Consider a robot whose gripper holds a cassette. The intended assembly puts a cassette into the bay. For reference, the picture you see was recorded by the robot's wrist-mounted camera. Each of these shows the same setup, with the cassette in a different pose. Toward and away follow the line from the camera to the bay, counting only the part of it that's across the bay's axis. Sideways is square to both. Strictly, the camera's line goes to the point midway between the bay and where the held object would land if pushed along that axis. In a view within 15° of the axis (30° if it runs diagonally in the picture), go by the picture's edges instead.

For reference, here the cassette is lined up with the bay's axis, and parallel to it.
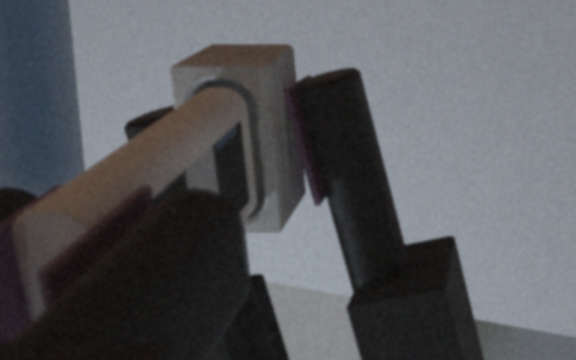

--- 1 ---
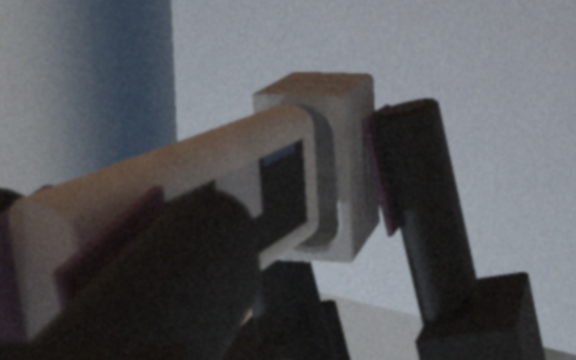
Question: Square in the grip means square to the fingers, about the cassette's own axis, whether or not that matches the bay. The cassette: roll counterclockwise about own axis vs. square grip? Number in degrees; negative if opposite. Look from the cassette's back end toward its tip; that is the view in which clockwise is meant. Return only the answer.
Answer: -0.5
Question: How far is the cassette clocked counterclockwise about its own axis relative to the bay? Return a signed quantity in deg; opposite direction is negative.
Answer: 0.0
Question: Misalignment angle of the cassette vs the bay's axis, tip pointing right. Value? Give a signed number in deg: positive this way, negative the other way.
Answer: 8.8
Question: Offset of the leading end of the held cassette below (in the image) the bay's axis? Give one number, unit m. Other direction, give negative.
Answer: -0.0024
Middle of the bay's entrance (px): (303, 180)
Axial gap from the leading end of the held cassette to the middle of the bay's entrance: 0.0013 m

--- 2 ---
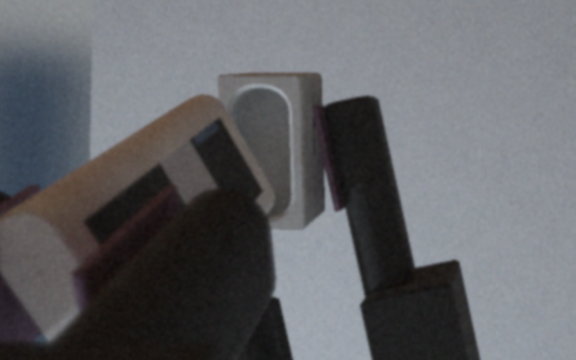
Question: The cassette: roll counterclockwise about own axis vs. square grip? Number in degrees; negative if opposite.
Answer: 24.8
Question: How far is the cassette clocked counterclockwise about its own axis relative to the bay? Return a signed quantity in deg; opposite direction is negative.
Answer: 24.8
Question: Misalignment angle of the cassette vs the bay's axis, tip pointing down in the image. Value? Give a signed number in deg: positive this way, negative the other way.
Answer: -10.1
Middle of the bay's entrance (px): (260, 154)
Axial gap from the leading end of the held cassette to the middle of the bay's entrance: 0.0216 m

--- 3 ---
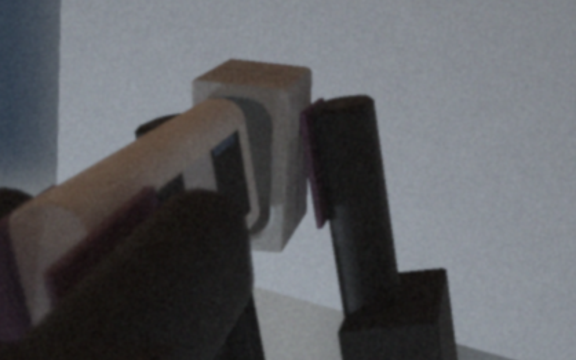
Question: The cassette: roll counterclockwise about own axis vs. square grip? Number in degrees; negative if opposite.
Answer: 4.0
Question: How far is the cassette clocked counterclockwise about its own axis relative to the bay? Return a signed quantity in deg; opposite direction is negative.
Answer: 10.2
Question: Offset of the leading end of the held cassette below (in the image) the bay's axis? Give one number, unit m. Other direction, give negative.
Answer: -0.0013
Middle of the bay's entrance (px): (238, 169)
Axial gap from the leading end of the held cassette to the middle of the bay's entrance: 0.0006 m
